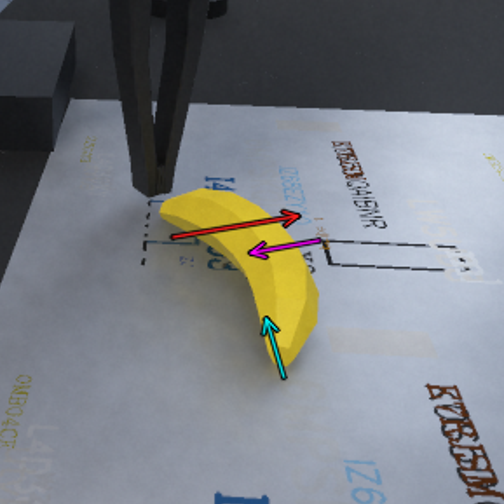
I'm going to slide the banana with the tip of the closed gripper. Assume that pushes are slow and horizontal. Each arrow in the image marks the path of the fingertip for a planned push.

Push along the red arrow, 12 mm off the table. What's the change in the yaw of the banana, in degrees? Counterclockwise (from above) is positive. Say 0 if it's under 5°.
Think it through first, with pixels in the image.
The push goes from [172, 237] to [297, 216].
In the image, it goes mostly right.
The center of mass is at [251, 252].
The push's line passes above the center of mass.
Pushing right, above the center of mass, turns it clockwise.
Answer: -54
